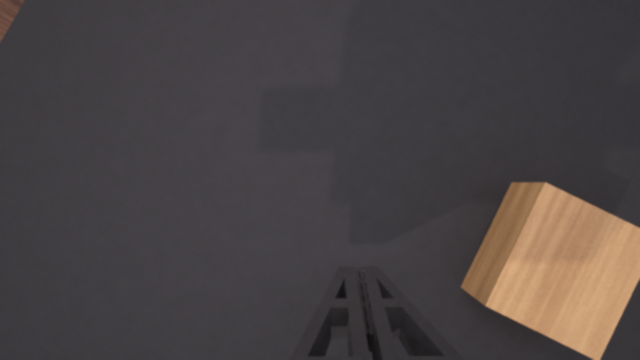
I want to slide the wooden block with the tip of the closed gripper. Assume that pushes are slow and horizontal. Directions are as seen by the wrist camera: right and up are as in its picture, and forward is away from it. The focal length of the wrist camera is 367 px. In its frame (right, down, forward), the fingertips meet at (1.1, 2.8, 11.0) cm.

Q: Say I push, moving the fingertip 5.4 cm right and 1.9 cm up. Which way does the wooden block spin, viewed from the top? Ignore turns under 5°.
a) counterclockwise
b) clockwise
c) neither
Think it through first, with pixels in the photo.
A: The push goes from (358, 274) to (539, 212).
In the photo, it goes mostly right.
The center of mass is at (551, 264). Projected to the push's height, it's at (558, 266).
The push's line passes above the center of mass.
Pushing right, above the center of mass, turns it clockwise.
Answer: b
